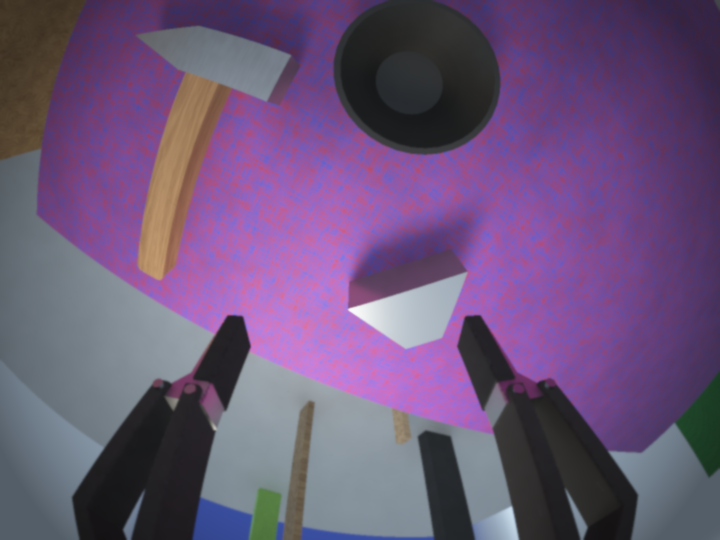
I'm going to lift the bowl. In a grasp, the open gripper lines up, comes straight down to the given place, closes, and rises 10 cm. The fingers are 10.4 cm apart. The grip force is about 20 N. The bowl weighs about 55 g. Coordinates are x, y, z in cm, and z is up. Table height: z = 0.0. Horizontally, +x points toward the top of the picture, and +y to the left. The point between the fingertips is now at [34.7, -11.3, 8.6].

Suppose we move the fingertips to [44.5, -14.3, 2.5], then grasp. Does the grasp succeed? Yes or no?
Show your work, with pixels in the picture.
Open fingertips: [313, 114] and [492, 125]
Their height above the table: 2.5 cm
Way in: clear.
The fingers overlap it by 1.3 cm from their tips.
Width at the pads: 8.2 cm
Once gripped, the pads press on it about 20° from head-on.
Weight: about 55 g
Center of mass: [414, 78], 2.4 cm horizontally from the middle of where it's gripped
The pads can hold that.
Answer: Yes

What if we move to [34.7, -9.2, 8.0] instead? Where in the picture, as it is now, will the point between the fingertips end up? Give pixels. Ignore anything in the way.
[311, 326]

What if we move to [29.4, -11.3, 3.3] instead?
[354, 343]
